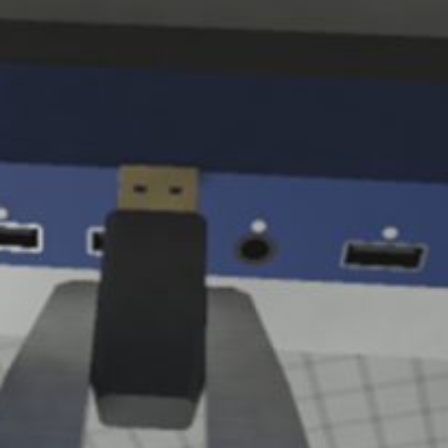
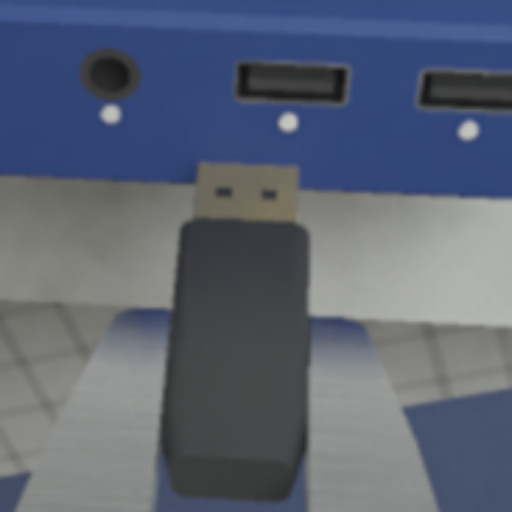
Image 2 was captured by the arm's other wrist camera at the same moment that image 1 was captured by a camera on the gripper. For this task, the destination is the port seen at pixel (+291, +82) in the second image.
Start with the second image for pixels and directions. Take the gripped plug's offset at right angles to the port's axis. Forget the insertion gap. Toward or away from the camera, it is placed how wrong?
Too far away from the camera

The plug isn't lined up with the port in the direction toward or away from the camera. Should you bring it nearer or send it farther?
Nearer

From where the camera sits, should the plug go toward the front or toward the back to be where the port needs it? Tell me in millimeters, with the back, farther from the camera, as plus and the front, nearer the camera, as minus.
-13.6 mm

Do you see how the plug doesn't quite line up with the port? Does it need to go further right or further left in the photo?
It needs to go further right.

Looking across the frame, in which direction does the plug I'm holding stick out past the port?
To the left.

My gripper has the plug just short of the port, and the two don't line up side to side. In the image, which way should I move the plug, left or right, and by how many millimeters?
Right, 4.7 mm
